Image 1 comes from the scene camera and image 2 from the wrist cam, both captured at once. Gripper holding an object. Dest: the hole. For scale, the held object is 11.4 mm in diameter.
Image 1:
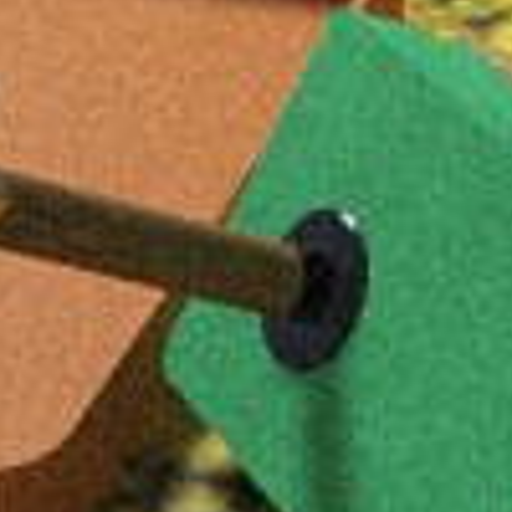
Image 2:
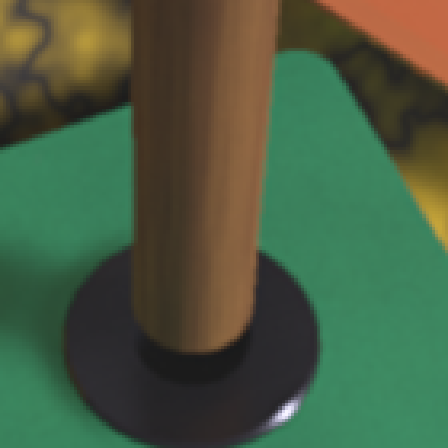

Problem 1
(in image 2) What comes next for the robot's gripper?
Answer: It's lined up and straight, so slide it straight in.
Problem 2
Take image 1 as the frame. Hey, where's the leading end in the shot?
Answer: (280, 281)
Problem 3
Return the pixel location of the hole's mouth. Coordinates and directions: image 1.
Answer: (309, 288)
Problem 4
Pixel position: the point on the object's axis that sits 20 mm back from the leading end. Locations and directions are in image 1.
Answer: (172, 253)
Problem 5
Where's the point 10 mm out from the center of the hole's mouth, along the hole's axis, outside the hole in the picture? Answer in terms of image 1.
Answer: (257, 274)
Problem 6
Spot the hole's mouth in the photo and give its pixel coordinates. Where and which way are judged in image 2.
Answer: (192, 335)
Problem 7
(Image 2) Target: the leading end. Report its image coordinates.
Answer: (192, 302)
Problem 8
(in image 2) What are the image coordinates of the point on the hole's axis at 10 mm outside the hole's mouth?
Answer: (194, 274)
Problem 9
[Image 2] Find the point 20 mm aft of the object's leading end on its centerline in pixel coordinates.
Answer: (198, 163)
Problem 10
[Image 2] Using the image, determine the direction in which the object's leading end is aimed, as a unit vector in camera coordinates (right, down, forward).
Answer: [-0.02, 0.41, 0.91]
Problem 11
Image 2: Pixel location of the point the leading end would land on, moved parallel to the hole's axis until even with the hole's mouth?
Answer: (190, 335)
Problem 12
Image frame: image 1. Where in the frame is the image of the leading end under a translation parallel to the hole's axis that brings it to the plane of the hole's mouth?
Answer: (309, 289)
